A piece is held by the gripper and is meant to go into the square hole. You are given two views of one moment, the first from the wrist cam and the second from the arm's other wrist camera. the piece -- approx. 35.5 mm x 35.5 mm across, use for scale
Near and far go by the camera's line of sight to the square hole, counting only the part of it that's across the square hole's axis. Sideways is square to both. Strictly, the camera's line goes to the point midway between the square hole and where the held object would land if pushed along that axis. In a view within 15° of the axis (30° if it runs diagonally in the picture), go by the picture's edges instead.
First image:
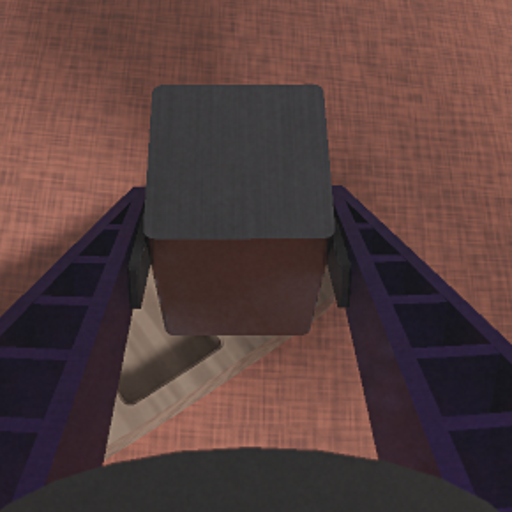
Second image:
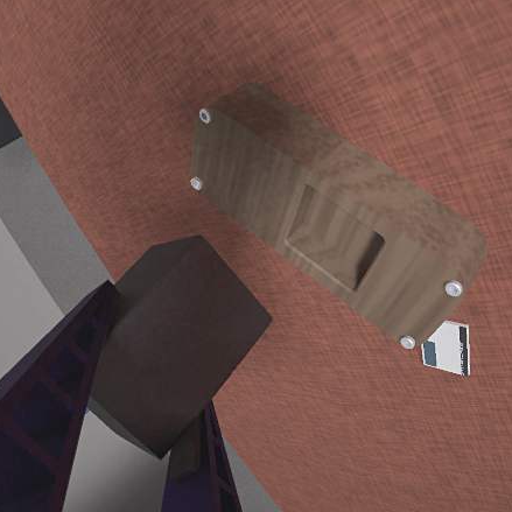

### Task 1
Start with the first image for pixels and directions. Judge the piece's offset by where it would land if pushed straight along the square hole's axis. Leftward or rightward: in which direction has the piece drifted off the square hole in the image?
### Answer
Rightward
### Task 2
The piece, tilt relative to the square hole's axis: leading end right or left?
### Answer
right
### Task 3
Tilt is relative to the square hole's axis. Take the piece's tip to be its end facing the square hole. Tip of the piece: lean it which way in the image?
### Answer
Left
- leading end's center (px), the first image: (237, 269)
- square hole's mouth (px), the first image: (144, 327)
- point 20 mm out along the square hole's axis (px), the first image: (147, 306)
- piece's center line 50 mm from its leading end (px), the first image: (238, 165)
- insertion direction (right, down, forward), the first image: [-0.13, 0.54, 0.83]
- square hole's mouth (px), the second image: (330, 241)
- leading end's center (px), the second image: (208, 282)
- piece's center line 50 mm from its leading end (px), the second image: (102, 401)
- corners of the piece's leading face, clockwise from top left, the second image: (149, 246), (201, 234), (275, 320), (214, 319)
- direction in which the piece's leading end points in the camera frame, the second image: [0.61, -0.61, 0.51]
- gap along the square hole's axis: 54.1 mm
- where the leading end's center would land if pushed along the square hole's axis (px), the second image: (306, 195)
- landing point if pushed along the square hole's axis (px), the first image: (210, 335)
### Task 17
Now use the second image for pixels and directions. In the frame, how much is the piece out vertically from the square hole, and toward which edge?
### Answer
19.0 mm, toward the top edge
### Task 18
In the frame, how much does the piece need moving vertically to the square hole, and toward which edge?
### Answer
19.0 mm, toward the bottom edge
